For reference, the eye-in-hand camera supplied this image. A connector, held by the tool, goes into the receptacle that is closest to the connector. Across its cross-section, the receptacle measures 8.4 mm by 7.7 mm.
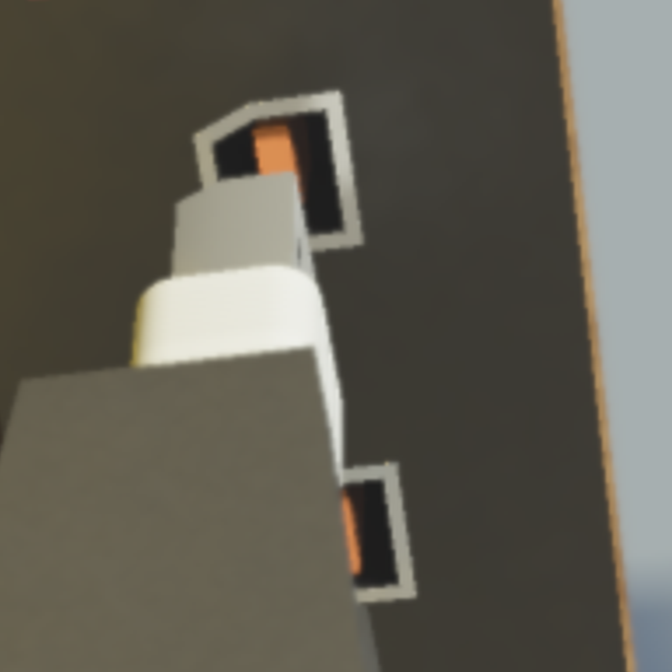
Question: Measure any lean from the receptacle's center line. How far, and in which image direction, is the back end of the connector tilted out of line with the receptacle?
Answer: 6° to the right
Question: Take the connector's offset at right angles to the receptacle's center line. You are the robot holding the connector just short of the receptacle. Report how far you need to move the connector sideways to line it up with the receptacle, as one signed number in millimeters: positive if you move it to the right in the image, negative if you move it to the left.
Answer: +1.2 mm
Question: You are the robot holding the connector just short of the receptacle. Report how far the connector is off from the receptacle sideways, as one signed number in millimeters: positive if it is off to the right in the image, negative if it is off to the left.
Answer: -1.2 mm
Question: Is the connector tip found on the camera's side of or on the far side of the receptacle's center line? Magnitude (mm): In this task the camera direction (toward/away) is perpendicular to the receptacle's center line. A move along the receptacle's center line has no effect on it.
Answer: 0.5 mm to the far side
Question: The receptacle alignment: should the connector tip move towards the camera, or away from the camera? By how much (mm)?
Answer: 0.5 mm towards
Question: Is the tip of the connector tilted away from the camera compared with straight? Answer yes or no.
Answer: no
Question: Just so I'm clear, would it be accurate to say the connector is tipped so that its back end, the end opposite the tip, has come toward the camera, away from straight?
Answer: No
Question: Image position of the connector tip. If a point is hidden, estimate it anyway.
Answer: [245, 230]
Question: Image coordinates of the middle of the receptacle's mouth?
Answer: [277, 178]
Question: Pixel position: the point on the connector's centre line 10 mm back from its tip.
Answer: [241, 332]
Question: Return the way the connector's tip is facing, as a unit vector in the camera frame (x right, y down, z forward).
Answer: [0.04, -0.66, 0.75]
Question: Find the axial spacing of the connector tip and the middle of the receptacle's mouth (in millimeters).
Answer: 8.9
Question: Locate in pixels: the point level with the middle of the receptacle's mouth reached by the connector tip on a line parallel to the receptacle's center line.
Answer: [256, 181]
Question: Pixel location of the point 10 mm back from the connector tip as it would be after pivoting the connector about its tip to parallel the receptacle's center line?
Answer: [231, 291]
